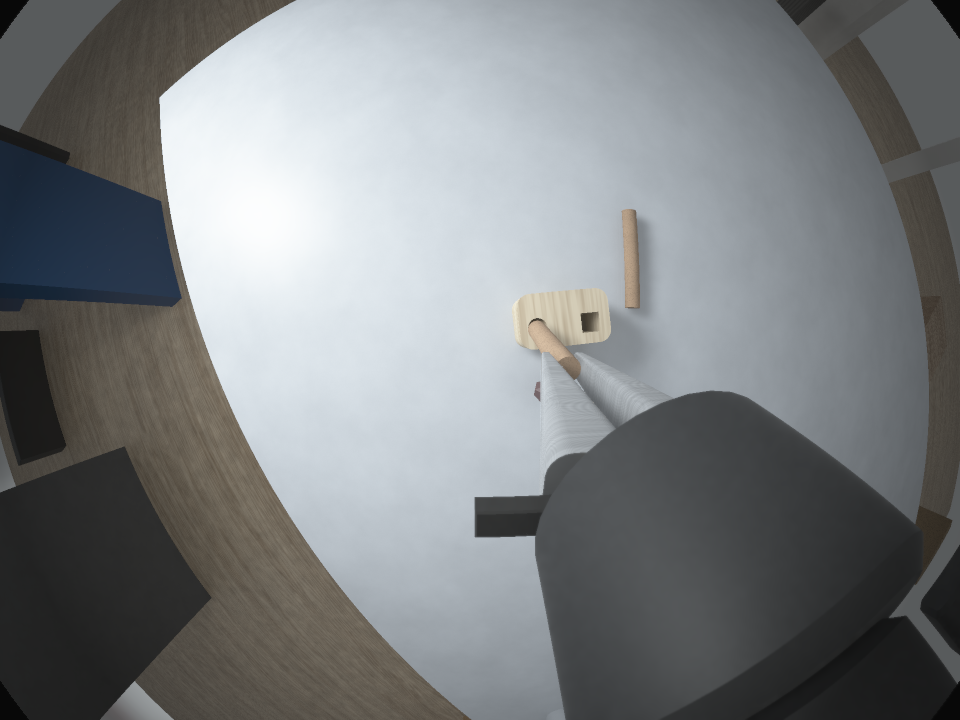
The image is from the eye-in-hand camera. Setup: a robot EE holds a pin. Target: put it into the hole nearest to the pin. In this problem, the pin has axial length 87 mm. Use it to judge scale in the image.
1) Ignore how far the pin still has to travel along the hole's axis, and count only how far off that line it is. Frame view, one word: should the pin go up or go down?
up
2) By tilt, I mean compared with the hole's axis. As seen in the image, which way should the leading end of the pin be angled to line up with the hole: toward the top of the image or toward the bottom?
bottom
